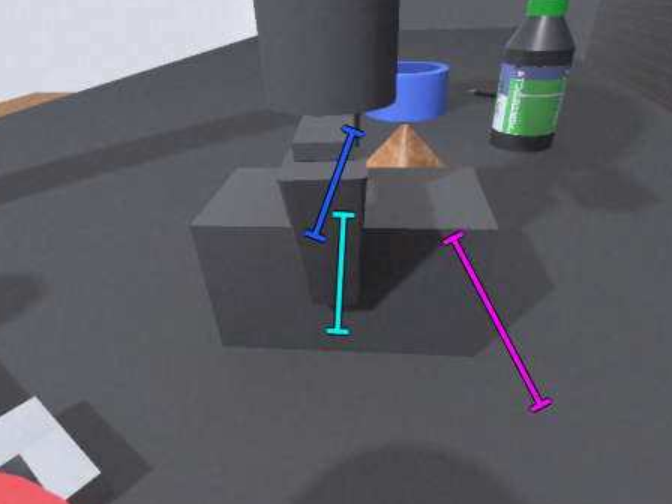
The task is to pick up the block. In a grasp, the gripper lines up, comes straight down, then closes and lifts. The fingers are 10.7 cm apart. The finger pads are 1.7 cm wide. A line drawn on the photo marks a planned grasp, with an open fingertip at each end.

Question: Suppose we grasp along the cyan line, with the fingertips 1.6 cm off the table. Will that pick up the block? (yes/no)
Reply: yes
